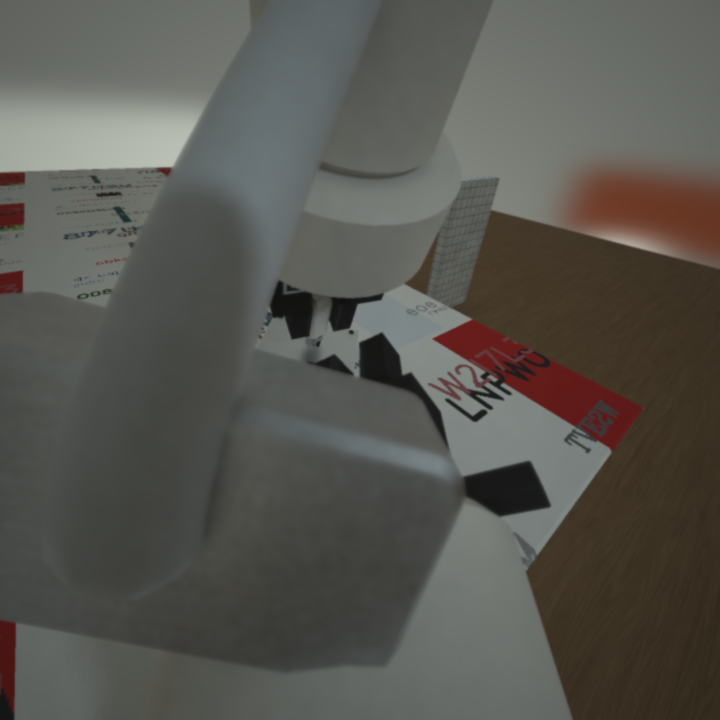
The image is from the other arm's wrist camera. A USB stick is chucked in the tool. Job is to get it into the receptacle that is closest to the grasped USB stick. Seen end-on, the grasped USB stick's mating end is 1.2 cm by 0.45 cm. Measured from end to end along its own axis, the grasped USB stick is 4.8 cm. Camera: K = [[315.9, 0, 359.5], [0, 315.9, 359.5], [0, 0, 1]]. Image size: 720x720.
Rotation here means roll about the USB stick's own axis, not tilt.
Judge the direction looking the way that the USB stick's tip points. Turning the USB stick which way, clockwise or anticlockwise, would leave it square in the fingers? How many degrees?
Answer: 19° clockwise
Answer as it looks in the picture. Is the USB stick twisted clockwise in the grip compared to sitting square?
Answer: No
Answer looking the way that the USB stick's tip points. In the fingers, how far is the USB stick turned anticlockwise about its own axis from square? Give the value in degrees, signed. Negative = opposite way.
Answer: 19
